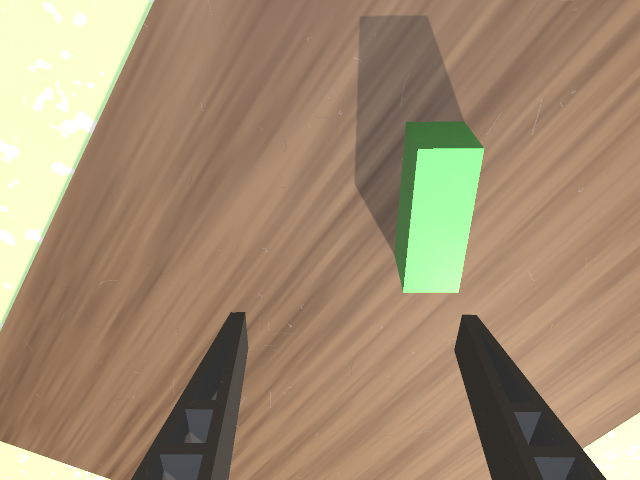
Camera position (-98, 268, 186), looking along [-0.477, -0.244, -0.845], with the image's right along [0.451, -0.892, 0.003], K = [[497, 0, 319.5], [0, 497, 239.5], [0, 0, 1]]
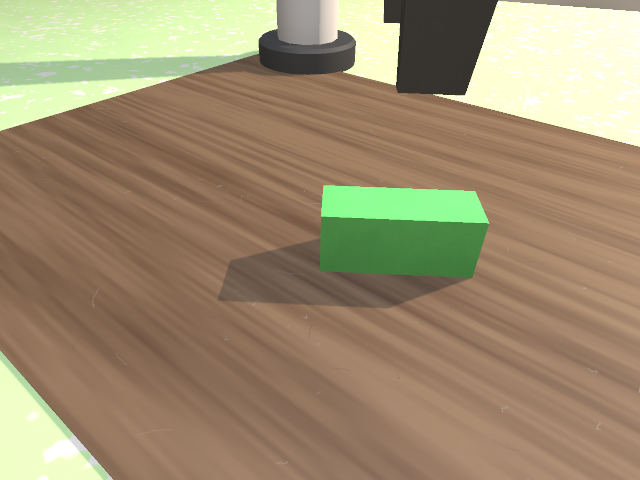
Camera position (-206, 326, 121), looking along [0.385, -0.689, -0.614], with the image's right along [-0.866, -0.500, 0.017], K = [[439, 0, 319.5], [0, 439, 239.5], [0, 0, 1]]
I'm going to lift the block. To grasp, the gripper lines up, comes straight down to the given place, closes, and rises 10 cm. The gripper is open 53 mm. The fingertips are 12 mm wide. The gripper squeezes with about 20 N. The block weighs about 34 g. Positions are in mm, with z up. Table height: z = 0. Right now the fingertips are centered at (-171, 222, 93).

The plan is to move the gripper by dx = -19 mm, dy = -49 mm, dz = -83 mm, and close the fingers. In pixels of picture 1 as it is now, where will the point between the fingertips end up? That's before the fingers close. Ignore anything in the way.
(419, 266)

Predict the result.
It's held firmly, and lifts cleanly.

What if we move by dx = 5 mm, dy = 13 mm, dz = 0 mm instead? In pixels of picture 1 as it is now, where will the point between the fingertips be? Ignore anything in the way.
(316, 301)

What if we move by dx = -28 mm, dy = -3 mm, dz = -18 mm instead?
(315, 355)

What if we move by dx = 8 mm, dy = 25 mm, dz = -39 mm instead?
(284, 195)
